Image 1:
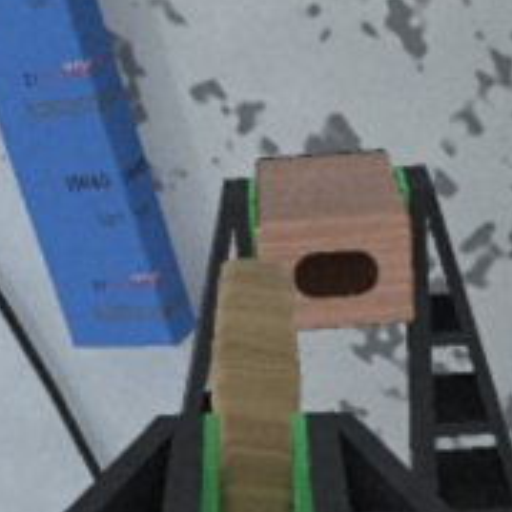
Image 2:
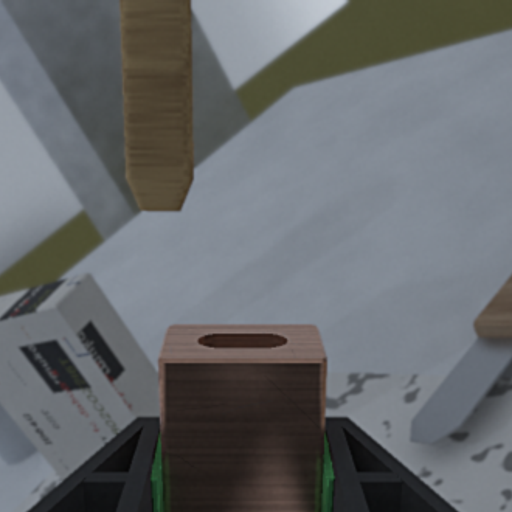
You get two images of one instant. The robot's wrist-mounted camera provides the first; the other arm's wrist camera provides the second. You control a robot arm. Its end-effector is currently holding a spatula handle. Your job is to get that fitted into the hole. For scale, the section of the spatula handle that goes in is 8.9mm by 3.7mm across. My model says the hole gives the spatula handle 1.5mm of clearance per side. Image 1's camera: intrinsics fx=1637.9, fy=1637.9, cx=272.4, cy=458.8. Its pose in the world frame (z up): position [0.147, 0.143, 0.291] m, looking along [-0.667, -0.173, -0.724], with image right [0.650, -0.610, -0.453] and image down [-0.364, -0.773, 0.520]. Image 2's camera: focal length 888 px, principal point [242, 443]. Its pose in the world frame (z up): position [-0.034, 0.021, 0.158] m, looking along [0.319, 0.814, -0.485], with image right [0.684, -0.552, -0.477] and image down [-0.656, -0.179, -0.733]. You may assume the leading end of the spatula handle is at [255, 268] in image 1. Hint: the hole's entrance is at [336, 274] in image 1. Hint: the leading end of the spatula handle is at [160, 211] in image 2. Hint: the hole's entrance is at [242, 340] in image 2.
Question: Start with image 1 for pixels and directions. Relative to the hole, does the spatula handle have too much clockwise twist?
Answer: Yes.
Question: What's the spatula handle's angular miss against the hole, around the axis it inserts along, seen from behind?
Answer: 10.4 degrees clockwise
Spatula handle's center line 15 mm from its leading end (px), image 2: [157, 87]
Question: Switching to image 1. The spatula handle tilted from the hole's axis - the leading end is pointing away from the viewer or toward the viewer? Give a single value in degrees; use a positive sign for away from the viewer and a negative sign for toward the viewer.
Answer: 5.2
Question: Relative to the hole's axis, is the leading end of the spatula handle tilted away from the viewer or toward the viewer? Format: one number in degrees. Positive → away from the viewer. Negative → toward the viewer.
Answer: 5.2
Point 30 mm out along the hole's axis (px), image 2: [242, 94]
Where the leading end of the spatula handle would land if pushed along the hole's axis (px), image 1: [255, 234]
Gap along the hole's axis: 15.6 mm
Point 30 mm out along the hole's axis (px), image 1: [348, 349]
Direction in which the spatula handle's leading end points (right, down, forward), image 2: [0.00, 0.95, 0.32]
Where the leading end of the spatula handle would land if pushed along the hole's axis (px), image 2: [165, 326]
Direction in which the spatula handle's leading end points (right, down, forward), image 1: [-0.01, -0.32, 0.95]
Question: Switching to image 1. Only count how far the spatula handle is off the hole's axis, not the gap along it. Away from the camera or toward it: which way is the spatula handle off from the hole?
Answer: toward
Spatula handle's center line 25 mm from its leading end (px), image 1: [255, 314]
